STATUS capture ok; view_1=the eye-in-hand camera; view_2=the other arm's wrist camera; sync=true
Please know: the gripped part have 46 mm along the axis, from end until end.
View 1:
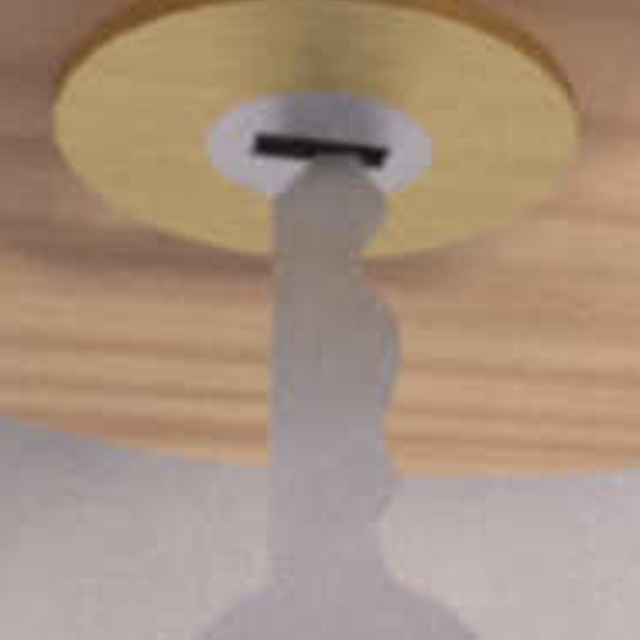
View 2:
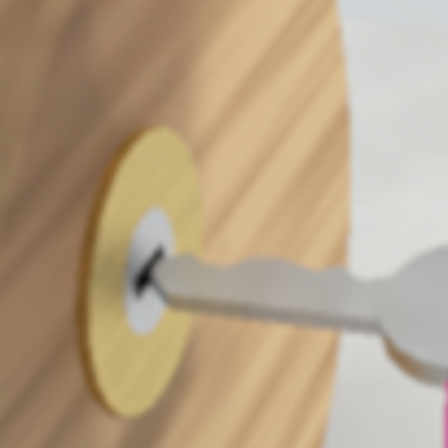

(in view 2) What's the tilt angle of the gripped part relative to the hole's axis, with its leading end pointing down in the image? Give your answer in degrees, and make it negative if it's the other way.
0.0

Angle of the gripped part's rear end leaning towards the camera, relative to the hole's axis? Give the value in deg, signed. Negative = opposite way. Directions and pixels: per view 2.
0.0

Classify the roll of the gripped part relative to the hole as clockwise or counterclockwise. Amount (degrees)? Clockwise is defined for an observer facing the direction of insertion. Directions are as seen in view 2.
Counterclockwise, 10.3 deg

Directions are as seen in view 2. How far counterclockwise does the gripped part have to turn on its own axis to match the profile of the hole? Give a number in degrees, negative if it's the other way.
-10.3

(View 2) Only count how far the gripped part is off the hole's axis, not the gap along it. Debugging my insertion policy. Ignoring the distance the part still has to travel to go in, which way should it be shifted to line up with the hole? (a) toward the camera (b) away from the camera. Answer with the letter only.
a
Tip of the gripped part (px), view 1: (337, 164)
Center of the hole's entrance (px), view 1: (320, 150)
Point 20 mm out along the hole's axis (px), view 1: (319, 465)
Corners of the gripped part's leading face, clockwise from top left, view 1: (317, 154), (356, 155), (355, 174), (318, 173)
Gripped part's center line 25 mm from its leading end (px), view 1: (337, 557)
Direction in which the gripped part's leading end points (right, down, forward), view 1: [-0.02, -0.97, 0.22]
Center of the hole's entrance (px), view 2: (149, 271)
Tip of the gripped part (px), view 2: (155, 275)
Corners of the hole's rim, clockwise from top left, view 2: (162, 240), (164, 264), (135, 303), (133, 279)
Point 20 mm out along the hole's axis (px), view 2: (322, 292)
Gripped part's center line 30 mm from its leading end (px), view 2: (417, 307)
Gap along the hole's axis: 0.2 mm
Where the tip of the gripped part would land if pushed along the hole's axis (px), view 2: (154, 275)
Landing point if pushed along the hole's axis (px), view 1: (337, 162)
